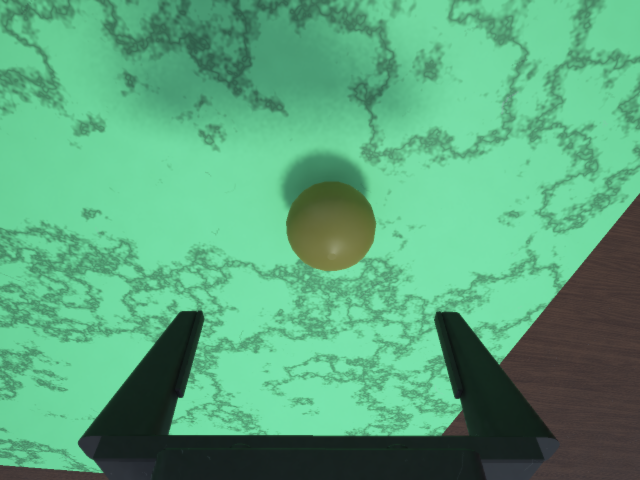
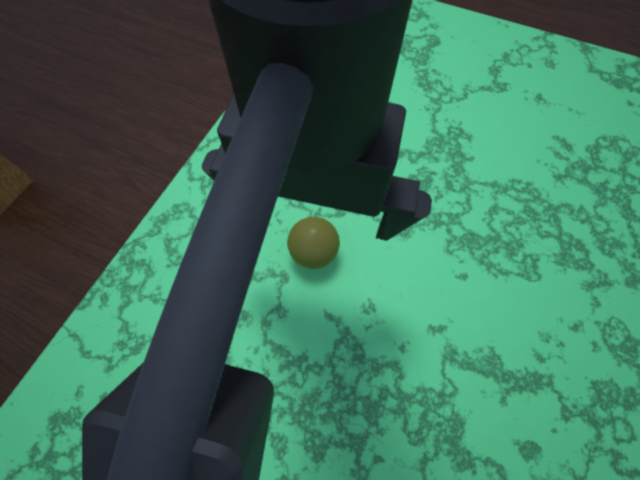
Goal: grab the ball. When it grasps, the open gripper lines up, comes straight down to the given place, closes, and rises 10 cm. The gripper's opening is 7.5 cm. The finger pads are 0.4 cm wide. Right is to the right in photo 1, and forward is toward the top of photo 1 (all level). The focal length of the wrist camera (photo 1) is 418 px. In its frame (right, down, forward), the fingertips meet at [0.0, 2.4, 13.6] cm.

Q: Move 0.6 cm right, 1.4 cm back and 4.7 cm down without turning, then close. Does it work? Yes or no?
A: No

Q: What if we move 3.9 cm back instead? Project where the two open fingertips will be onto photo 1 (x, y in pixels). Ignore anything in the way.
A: [221, 381] and [416, 382]

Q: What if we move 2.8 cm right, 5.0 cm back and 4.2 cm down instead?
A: [299, 315] and [457, 315]
